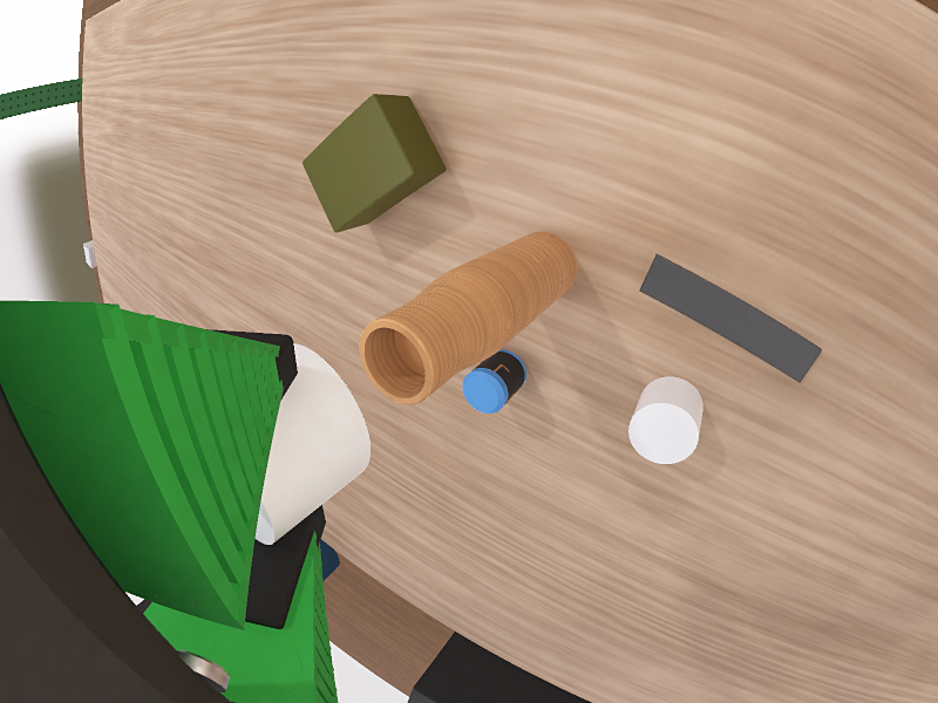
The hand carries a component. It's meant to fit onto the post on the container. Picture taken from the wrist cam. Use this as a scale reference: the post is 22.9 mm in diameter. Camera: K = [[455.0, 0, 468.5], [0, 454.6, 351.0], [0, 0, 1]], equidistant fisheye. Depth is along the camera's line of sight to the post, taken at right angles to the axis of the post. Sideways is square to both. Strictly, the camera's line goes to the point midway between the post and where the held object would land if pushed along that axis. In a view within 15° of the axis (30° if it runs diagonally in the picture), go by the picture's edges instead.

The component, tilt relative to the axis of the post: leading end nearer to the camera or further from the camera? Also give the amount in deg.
3° nearer
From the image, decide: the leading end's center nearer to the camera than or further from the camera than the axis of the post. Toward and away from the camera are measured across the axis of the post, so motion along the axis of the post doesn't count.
nearer
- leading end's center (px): (317, 411)
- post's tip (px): (393, 363)
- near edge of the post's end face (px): (420, 346)
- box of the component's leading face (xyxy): [272, 342, 371, 474]
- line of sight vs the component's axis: 62°
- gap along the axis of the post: 29.0 mm
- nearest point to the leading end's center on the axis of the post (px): (305, 423)
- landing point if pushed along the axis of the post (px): (408, 351)
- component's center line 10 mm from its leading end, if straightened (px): (278, 438)
